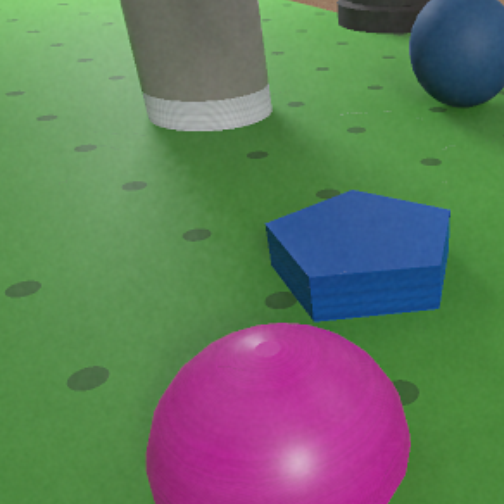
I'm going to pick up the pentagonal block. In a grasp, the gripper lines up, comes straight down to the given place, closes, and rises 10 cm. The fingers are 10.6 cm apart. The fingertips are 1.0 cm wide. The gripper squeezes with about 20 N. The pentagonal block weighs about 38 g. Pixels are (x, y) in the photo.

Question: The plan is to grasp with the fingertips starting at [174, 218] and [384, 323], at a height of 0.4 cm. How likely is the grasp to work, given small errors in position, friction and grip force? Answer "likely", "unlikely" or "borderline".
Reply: unlikely
